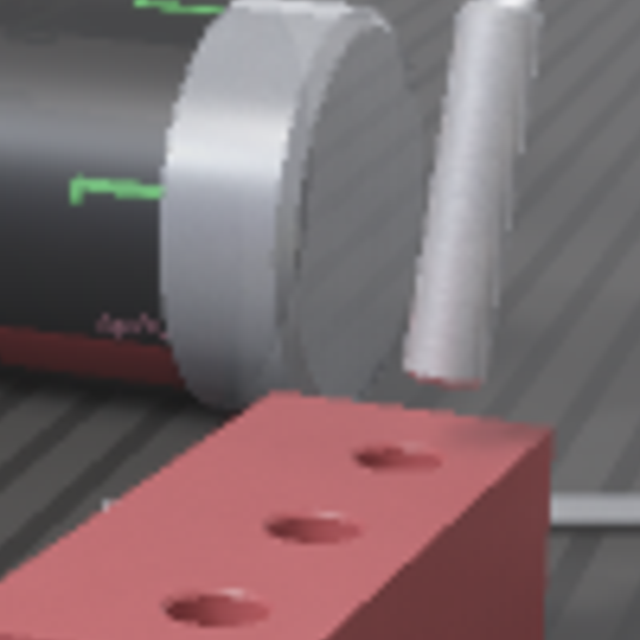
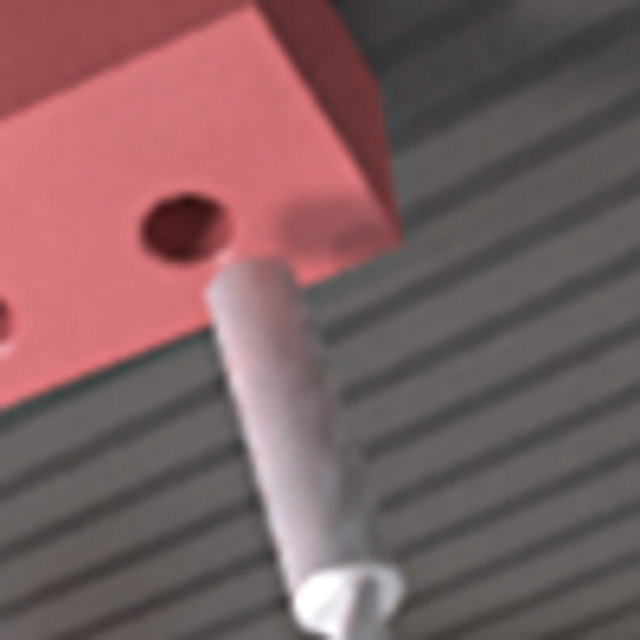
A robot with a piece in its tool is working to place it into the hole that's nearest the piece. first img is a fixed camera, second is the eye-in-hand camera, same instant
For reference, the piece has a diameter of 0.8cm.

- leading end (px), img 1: (443, 381)
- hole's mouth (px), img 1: (398, 457)
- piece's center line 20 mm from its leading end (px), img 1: (477, 172)
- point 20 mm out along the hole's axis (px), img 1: (405, 250)
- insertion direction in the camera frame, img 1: [-0.05, 0.93, 0.36]
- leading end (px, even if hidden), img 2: (251, 284)
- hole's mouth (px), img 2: (189, 232)
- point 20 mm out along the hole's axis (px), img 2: (192, 395)
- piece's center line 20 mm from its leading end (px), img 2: (304, 452)
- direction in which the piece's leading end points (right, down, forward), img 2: [-0.14, -0.68, 0.72]
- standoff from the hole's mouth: 7 mm
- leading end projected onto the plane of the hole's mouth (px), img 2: (248, 234)
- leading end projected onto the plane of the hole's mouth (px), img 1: (440, 448)

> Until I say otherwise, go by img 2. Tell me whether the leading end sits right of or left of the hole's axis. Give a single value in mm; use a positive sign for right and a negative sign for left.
+5

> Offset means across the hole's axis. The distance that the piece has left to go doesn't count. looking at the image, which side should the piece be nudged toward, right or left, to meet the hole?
left

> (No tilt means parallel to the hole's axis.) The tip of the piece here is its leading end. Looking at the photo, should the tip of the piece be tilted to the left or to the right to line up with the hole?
To the right.

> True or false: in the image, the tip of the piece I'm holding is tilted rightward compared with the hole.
False
